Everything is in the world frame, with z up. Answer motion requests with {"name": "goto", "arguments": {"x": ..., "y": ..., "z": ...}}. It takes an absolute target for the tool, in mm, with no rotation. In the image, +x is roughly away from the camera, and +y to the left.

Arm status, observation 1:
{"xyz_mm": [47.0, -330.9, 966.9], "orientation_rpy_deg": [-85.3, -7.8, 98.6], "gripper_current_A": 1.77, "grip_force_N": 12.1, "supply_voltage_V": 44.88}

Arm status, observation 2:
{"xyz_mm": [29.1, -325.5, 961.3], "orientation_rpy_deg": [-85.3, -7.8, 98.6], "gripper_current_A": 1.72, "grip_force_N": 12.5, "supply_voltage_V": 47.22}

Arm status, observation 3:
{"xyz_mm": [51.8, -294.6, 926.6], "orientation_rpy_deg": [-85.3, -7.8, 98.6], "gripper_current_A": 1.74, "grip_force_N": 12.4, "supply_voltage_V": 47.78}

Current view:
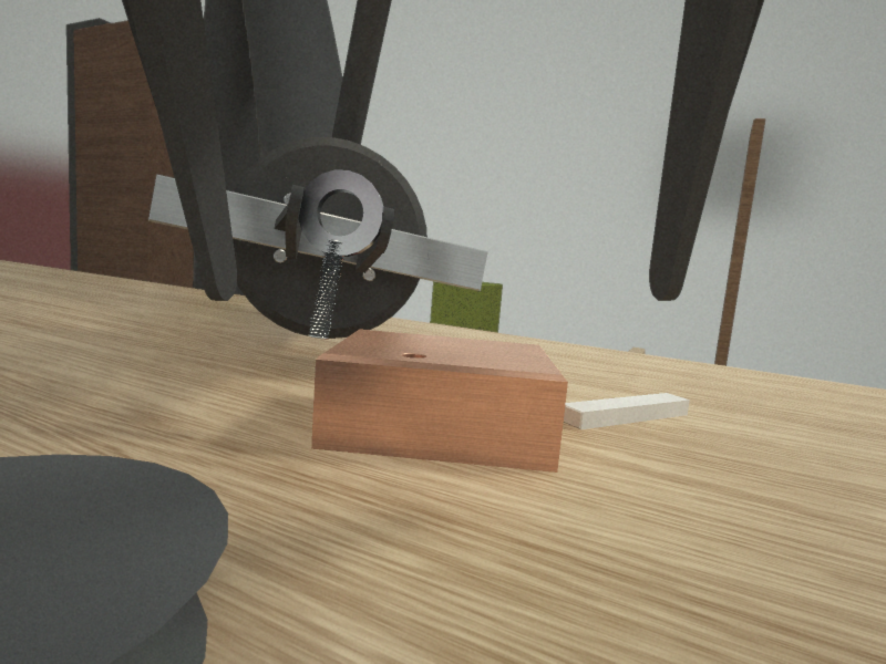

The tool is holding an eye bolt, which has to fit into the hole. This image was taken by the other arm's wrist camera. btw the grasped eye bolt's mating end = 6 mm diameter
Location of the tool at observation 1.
[47.0, -330.9, 966.9]
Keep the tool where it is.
{"name": "goto", "arguments": {"x": 51.8, "y": -294.6, "z": 926.6}}
